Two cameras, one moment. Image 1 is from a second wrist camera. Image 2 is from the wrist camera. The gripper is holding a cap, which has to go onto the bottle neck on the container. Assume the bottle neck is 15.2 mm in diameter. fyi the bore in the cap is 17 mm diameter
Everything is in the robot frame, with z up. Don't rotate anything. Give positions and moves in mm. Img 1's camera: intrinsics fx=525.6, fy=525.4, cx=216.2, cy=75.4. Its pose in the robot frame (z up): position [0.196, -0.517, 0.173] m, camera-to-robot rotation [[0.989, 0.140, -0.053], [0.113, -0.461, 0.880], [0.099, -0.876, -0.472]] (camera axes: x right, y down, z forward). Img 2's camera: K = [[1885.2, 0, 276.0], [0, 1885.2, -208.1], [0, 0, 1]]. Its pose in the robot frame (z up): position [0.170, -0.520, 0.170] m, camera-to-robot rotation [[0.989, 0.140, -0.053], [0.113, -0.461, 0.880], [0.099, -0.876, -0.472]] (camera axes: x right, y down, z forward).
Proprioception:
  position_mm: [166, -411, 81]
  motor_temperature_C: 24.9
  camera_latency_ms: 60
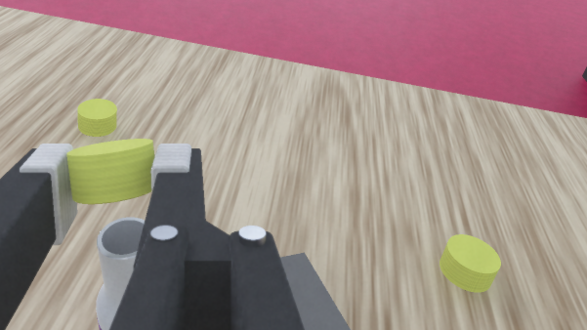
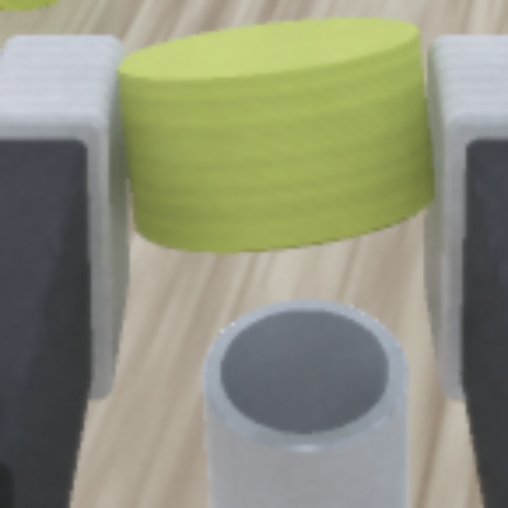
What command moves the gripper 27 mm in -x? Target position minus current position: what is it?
[-27, 0, 0]

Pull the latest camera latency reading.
60 ms
